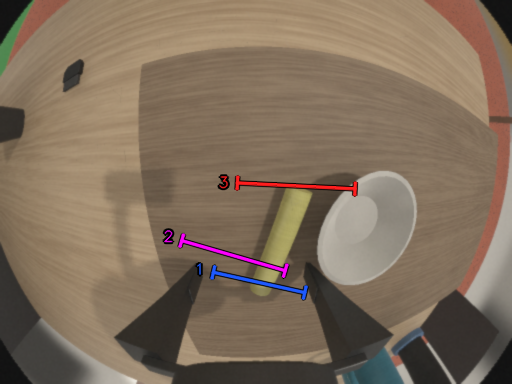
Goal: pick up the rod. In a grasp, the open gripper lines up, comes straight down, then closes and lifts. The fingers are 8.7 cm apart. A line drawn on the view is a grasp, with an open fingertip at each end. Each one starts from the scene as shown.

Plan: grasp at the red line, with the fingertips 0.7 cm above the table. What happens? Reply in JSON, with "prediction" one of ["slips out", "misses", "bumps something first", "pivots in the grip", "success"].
{"prediction": "bumps something first"}

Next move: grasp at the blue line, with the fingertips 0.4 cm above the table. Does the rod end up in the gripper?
Yes.
